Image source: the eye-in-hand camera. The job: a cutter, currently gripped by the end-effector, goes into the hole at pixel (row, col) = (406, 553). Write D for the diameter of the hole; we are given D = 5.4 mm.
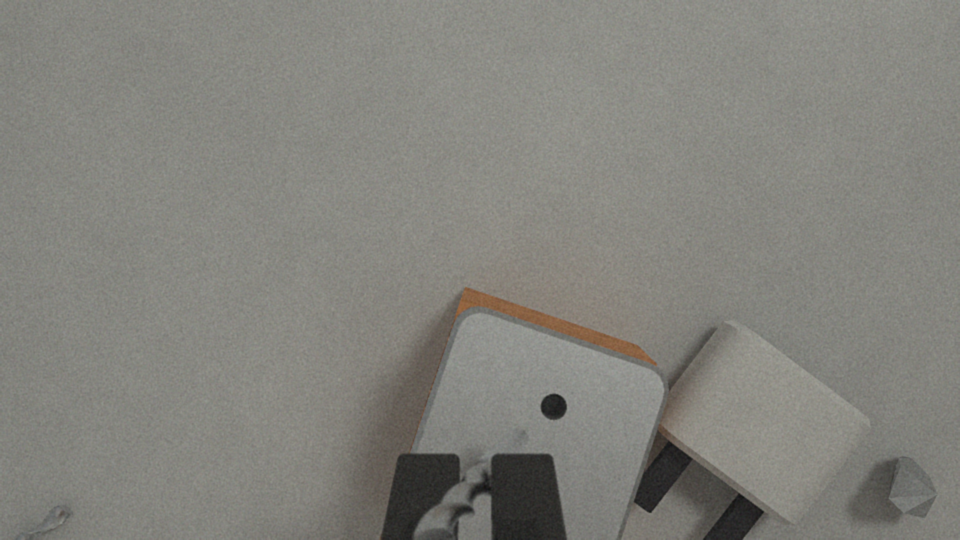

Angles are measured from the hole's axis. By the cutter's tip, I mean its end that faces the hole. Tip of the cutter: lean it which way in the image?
Left
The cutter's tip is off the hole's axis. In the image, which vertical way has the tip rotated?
Up
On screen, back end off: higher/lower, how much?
Lower, 2°
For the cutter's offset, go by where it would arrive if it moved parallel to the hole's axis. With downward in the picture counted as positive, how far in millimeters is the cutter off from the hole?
+4 mm
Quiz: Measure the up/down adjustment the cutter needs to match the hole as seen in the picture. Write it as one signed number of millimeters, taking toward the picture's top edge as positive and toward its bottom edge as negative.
+4 mm
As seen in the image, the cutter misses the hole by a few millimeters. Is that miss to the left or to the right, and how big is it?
To the left, 8 mm
